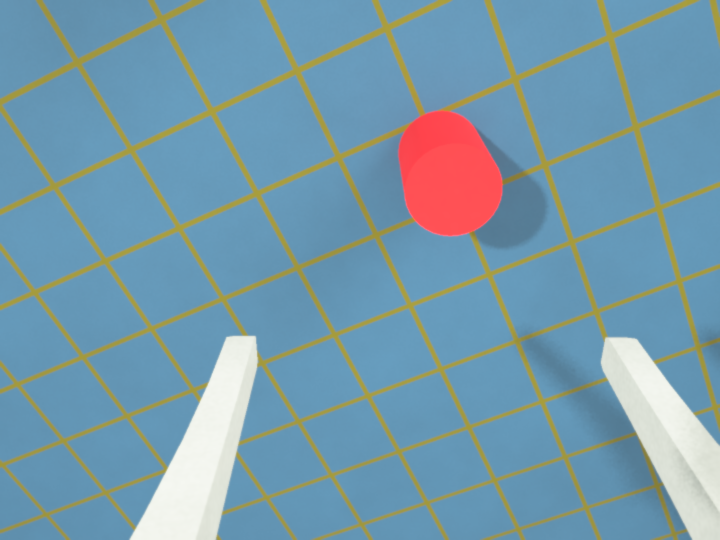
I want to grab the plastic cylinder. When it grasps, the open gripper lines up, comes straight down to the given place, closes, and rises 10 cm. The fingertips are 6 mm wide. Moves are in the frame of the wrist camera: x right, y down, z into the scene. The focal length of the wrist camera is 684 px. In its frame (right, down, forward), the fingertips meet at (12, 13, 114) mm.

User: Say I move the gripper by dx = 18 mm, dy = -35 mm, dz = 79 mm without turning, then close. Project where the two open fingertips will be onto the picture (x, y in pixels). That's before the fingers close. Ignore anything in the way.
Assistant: (362, 194) and (567, 195)

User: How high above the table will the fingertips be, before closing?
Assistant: 45 mm

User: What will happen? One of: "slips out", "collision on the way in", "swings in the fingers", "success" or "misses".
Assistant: misses

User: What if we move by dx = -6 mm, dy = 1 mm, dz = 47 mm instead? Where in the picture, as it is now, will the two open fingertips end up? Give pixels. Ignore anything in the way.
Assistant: (259, 327) and (504, 328)

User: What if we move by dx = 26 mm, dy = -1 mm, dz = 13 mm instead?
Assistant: (403, 336) and (714, 337)

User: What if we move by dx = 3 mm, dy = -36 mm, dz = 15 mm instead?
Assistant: (282, 147) and (589, 148)

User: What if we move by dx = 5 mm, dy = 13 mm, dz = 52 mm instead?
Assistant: (308, 377) and (547, 378)

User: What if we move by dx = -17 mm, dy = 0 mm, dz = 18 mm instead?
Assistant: (184, 337) and (482, 339)

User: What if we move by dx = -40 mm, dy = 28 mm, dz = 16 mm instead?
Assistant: (57, 484) and (360, 485)

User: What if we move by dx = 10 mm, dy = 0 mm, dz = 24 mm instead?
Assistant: (324, 337) and (610, 338)
